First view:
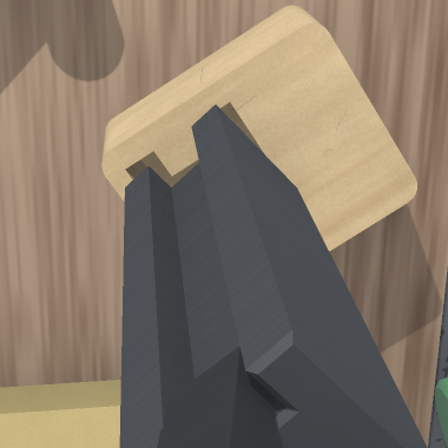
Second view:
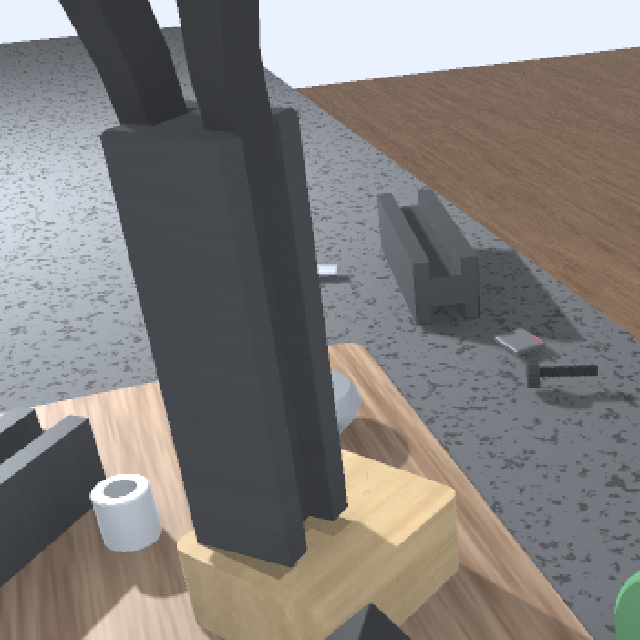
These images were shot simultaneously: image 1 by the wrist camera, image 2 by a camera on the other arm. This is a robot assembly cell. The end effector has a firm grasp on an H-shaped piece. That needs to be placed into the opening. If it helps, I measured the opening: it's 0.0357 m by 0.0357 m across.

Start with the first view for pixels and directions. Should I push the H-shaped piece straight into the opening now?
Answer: Not yet. Roll the H-shaped piece 10° clockwise, as seen from its back end. Then push it straight in.
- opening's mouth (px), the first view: (211, 184)
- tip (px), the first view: (211, 186)
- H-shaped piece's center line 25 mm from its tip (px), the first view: (220, 219)
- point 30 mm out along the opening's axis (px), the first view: (221, 224)
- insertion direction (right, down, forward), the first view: [-0.12, -0.33, 0.94]
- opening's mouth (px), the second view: (276, 532)
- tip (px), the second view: (275, 527)
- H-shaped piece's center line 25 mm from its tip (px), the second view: (263, 462)
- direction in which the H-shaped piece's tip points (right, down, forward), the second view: [0.03, 0.83, 0.56]
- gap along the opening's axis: 2.1 mm
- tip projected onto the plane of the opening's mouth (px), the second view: (276, 532)
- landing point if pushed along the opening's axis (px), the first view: (211, 183)
